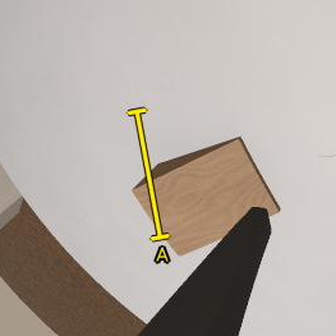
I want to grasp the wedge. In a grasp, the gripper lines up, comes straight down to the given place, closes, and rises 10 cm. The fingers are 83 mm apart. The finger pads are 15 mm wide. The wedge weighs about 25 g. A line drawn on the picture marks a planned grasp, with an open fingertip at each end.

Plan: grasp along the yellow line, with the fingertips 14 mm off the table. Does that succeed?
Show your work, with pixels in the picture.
Open fingertips: (160, 237) and (136, 111)
Way in: clear.
The fingers overlap it by 14 mm from their tips.
They meet a corner or a slope.
That's too steep for friction to hold.
Answer: No.
